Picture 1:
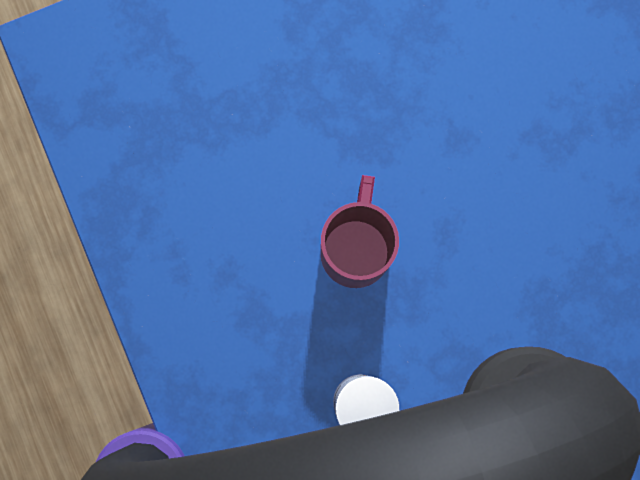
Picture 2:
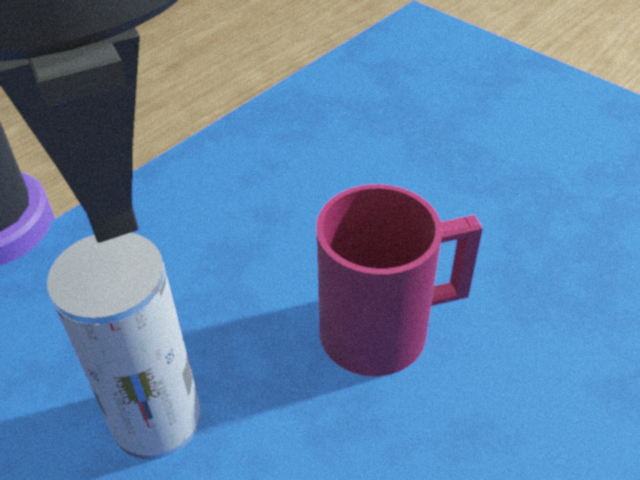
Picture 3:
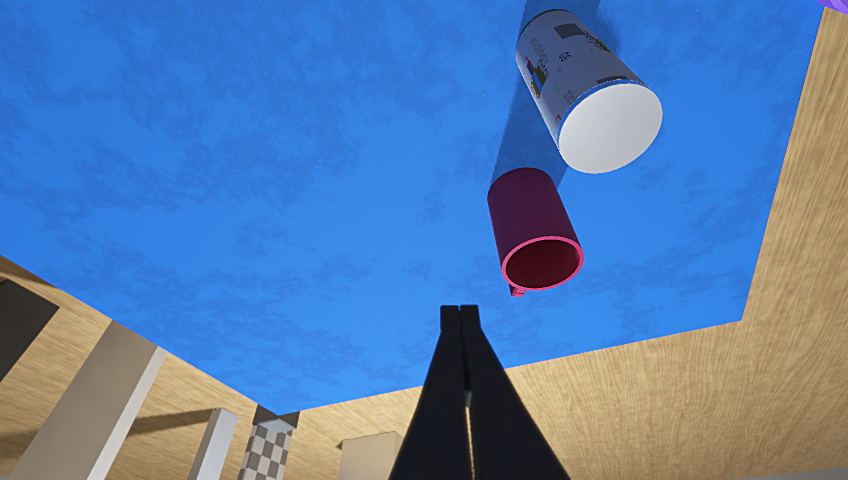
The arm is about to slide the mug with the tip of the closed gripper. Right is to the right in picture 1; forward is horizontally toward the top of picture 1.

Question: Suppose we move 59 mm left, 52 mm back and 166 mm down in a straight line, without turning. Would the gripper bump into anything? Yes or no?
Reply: No
